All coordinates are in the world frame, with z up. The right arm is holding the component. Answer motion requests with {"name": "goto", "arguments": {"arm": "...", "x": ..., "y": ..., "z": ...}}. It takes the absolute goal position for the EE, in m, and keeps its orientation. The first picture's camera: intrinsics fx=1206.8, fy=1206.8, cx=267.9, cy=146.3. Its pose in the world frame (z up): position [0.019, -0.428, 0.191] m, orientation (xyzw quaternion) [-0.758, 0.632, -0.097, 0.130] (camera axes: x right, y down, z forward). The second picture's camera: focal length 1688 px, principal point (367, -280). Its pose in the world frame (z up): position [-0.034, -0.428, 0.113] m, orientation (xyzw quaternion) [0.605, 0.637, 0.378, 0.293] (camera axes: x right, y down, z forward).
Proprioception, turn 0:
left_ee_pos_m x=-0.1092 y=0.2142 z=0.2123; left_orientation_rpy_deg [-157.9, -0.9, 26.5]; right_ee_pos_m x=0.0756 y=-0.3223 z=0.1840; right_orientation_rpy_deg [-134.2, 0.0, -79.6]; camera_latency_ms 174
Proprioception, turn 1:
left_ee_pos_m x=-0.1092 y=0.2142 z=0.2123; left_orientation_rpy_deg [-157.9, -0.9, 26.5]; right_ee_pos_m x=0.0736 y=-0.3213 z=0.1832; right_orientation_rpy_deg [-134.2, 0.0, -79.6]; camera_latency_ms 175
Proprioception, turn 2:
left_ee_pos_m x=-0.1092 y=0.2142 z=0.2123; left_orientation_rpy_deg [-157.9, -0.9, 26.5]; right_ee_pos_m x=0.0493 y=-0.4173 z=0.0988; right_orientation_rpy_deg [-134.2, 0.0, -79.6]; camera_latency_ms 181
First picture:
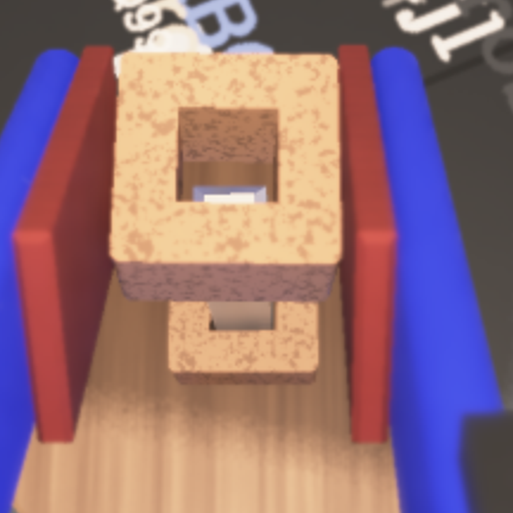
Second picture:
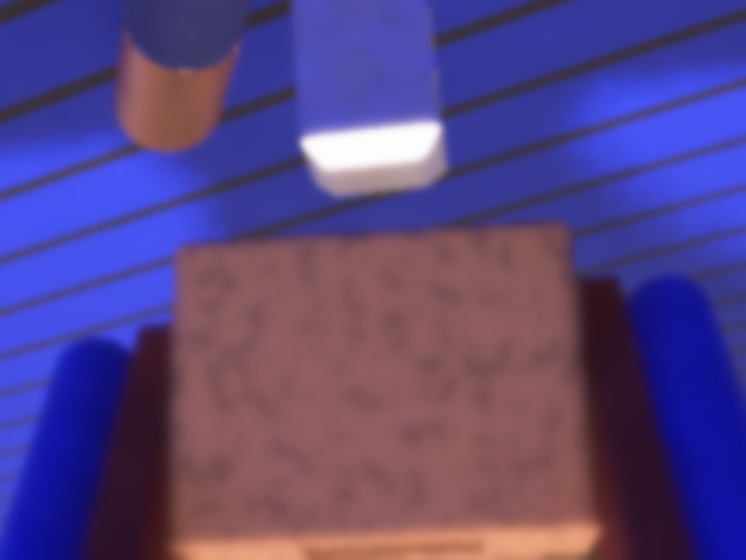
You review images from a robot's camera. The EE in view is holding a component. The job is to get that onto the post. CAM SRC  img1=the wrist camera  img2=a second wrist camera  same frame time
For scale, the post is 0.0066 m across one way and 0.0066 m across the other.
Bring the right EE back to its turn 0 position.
{"name": "goto", "arguments": {"arm": "right", "x": 0.0756, "y": -0.3223, "z": 0.1840}}
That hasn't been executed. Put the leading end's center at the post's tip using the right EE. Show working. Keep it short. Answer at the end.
Now at x=0.0493 y=-0.4173 z=0.0988
Move by x=0.0000 y=0.0001 z=-0.0045
x: 0.0493 + 0.0000 = 0.0493
y: -0.4173 + 0.0001 = -0.4172
z: 0.0988 - 0.0045 = 0.0943
=> {"name": "goto", "arguments": {"arm": "right", "x": 0.0493, "y": -0.4172, "z": 0.0943}}
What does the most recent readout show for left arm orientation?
[-157.9, -0.9, 26.5]
